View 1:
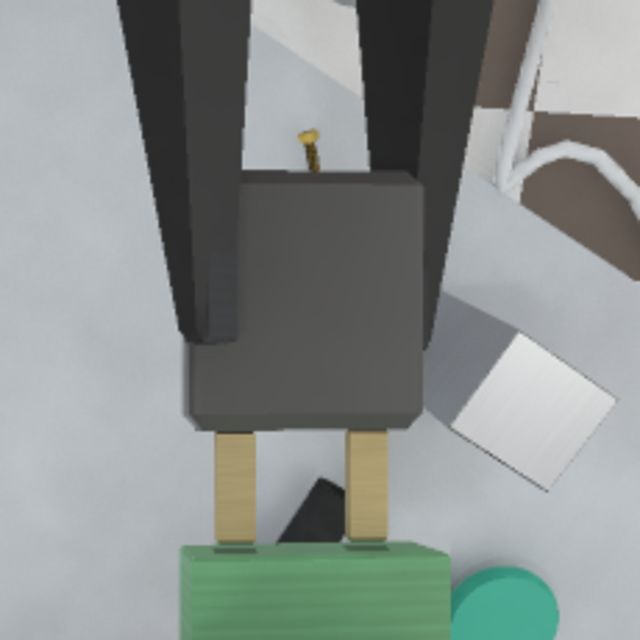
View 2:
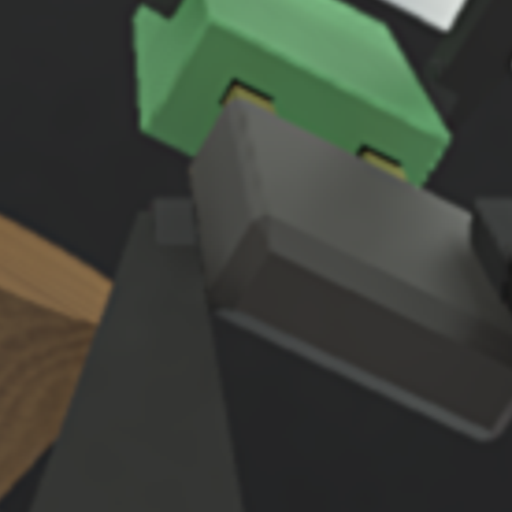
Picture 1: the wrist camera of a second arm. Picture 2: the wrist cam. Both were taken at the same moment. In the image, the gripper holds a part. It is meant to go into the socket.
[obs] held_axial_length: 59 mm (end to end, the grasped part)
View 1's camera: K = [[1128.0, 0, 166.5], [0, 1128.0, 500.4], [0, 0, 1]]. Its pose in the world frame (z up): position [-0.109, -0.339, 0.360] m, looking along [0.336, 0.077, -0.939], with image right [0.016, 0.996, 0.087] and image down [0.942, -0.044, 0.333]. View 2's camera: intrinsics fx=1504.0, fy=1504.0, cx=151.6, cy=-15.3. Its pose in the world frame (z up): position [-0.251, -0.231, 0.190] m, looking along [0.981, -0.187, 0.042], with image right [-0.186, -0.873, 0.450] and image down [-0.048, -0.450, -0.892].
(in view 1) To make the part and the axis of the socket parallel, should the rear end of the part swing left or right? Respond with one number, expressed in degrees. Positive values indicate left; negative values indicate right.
0
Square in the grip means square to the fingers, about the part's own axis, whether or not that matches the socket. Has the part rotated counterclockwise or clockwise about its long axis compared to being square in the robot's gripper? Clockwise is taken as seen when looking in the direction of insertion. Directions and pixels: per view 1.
Clockwise
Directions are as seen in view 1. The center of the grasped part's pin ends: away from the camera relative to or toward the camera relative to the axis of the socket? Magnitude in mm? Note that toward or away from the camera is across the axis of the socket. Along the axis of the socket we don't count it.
Away, 0.1 mm
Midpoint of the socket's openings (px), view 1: (301, 549)
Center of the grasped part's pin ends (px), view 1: (301, 541)
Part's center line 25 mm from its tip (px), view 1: (300, 389)
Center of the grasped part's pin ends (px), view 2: (311, 137)
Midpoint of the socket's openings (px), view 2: (311, 133)
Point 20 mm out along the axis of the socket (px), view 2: (330, 188)
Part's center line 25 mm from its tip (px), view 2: (336, 209)
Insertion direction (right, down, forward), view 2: [-0.03, -0.28, 0.96]
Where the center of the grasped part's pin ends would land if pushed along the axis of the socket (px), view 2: (310, 133)
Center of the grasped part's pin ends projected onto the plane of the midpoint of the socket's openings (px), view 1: (301, 549)
